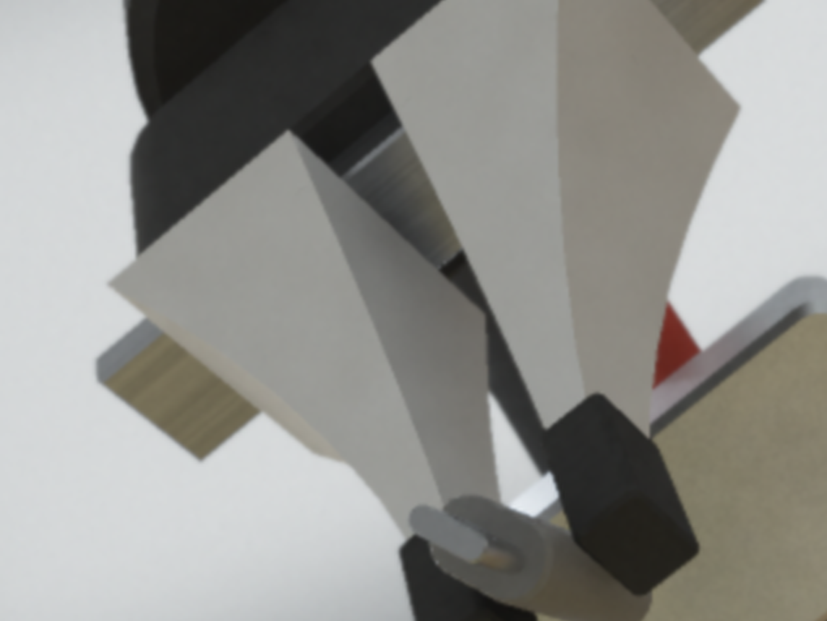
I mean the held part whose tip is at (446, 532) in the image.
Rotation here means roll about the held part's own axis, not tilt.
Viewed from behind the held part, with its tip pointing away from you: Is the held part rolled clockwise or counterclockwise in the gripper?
Clockwise
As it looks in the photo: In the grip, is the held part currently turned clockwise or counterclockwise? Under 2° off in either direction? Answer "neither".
Counterclockwise
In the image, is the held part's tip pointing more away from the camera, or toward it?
Toward
